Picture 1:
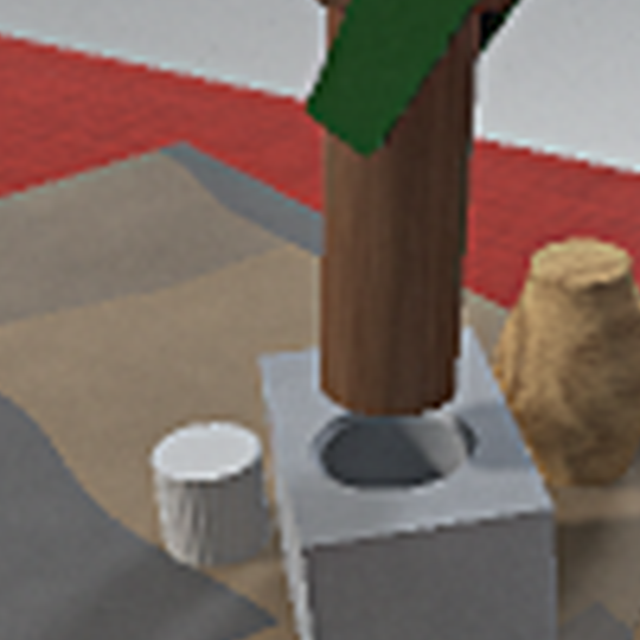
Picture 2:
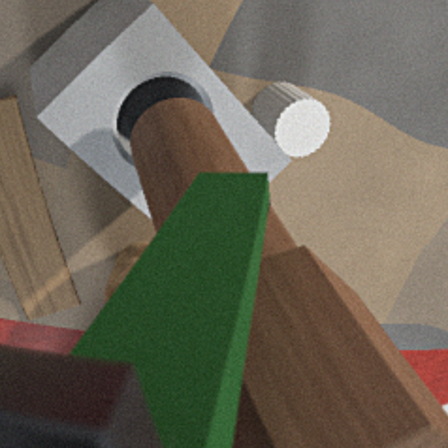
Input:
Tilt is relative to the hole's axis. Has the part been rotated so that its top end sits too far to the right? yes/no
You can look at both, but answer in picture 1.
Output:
yes
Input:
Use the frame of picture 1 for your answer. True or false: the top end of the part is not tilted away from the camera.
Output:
False
